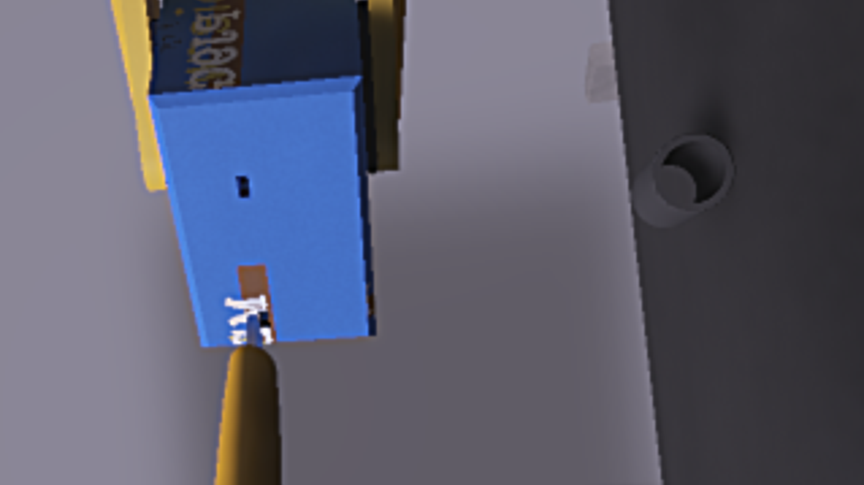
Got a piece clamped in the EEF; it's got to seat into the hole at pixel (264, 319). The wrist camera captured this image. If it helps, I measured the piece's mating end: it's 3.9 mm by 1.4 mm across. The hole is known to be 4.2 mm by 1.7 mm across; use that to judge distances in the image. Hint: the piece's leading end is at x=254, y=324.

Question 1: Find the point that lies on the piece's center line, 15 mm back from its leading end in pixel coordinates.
x=252, y=404
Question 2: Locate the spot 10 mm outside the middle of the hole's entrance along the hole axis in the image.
x=263, y=361
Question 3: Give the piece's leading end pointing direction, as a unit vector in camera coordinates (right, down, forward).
[0.02, -0.75, 0.66]
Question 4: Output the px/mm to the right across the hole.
5.8
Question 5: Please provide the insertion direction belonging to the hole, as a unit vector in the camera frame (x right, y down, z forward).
[0.02, -0.75, 0.66]
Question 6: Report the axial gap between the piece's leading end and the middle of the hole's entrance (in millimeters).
27.6
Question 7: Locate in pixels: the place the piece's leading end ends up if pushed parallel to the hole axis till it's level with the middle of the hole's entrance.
x=259, y=200
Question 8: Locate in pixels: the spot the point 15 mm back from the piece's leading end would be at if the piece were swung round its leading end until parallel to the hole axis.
x=252, y=404
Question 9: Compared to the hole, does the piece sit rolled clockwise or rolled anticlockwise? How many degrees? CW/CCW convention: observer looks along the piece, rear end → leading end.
Unclear from this view: somewhere between 4° clockwise and 34° anticlockwise. I'd look again from closer, or from another side.
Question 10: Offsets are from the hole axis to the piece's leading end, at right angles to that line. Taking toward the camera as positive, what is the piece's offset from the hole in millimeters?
25.7 mm
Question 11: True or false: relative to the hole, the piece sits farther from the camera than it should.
False
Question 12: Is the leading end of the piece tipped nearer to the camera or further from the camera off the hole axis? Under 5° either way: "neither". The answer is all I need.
neither
